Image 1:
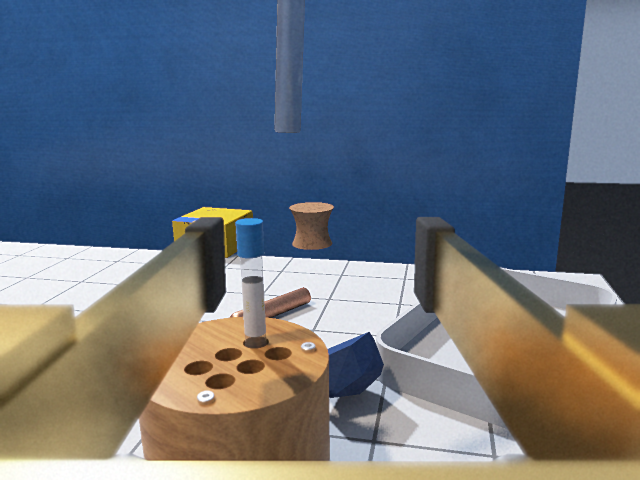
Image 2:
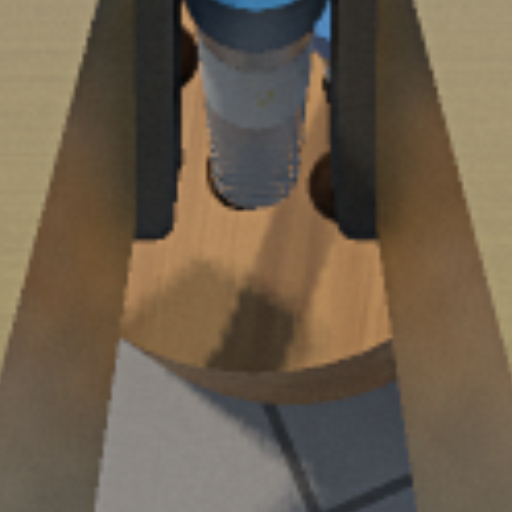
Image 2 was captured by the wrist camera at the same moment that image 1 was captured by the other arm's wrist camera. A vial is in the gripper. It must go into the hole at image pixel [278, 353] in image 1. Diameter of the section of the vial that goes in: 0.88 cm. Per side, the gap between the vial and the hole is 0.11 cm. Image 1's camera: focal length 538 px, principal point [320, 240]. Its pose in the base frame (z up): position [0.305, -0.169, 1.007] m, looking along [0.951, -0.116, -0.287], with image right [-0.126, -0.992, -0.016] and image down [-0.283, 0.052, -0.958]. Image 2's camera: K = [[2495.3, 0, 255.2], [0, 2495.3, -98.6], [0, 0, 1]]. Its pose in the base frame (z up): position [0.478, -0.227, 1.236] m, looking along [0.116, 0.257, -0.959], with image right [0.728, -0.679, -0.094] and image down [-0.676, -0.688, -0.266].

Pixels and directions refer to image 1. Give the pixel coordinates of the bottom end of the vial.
[287, 132]
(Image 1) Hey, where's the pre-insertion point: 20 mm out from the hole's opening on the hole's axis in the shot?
[276, 307]
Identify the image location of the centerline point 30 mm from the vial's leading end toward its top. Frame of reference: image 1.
[290, 37]
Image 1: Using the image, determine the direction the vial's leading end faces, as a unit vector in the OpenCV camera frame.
[-0.04, 0.98, 0.22]
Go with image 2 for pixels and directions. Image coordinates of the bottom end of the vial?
[255, 167]
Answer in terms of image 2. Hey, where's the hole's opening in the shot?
[348, 185]
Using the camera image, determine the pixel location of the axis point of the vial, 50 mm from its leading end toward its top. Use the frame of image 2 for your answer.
[255, 67]
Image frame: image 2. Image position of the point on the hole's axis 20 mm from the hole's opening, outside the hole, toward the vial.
[338, 160]
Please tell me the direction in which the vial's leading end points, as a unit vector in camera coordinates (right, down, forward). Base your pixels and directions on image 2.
[0.00, 0.26, 0.96]
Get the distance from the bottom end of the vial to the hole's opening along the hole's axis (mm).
88.1 mm
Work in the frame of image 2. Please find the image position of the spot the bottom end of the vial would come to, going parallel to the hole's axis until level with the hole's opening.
[317, 275]
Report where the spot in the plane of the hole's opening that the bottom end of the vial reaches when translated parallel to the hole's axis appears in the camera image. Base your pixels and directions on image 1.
[295, 366]
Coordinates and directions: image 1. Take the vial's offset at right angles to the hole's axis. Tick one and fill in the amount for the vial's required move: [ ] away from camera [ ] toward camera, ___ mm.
Away from camera, 11.0 mm
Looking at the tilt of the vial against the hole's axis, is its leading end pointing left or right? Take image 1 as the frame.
Left
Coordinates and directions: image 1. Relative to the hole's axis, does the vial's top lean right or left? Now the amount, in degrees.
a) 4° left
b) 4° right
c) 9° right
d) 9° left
b
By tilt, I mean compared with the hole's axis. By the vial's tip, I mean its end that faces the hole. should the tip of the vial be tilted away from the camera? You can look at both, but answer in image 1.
yes
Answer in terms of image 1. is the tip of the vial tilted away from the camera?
no
